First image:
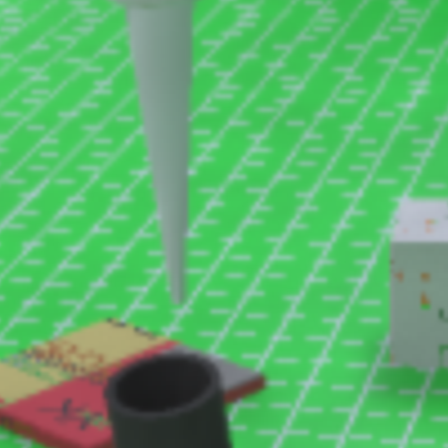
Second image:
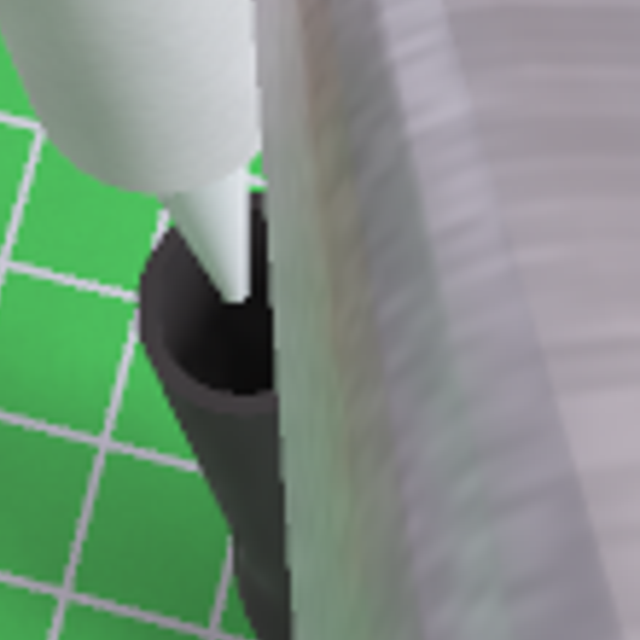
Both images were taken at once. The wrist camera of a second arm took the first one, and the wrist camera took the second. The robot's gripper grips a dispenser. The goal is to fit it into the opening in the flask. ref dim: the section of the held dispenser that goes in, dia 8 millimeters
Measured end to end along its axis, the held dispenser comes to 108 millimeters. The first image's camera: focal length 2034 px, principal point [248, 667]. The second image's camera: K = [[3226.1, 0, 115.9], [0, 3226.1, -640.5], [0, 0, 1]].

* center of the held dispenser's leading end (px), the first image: [178, 301]
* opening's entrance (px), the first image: [162, 384]
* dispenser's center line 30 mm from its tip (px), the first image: [162, 56]
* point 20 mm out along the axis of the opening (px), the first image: [135, 240]
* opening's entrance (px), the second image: [249, 300]
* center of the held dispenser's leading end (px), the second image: [235, 289]
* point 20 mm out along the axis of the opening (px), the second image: [196, 167]
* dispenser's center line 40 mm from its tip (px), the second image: [159, 47]
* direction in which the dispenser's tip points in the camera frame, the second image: [0.13, 0.54, 0.83]
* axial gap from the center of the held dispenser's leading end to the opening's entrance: 10.8 mm
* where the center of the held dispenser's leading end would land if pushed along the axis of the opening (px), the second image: [262, 357]
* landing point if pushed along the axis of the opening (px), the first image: [191, 377]
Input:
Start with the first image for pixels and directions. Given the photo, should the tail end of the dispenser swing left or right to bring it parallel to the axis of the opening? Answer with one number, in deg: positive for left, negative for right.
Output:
6
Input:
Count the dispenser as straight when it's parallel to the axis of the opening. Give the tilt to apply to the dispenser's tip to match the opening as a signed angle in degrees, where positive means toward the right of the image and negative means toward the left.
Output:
+6°
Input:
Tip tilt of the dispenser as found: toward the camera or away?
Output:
As found, the tip is tilted 3° toward the camera.
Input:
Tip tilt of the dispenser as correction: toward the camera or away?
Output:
As correction, the tip should be tilted 3° away from the camera.
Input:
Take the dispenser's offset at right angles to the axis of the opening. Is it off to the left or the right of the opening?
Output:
right
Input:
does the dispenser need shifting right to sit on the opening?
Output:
no
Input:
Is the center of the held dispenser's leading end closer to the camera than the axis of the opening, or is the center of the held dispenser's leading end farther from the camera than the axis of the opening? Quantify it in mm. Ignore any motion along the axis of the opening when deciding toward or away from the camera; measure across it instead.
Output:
farther, 0.5 mm
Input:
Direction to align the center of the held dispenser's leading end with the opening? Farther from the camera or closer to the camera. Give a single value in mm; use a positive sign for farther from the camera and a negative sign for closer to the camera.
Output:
-0.5
